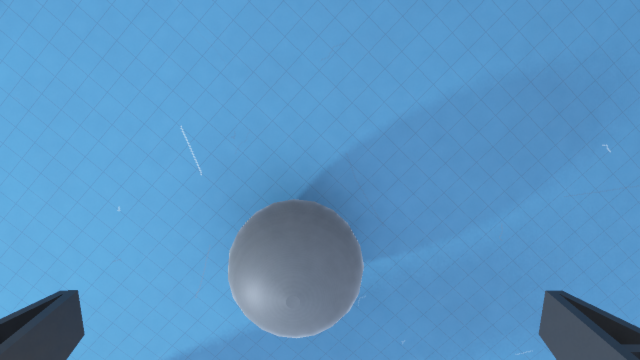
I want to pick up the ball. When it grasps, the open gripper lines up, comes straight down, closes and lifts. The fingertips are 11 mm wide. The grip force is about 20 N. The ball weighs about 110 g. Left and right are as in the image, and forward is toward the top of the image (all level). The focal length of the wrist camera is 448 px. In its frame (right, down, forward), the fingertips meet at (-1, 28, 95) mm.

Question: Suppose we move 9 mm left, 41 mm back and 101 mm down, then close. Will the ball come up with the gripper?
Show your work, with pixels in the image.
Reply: Open fingertips: (185, 269) and (401, 269)
Their height above the table: 67 mm
Way in: clear.
The fingers overlap it by 3 mm from their tips.
They meet a corner or a slope.
That's too steep for friction to hold.
Answer: No

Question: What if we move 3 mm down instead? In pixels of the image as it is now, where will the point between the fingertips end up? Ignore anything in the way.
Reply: (313, 304)
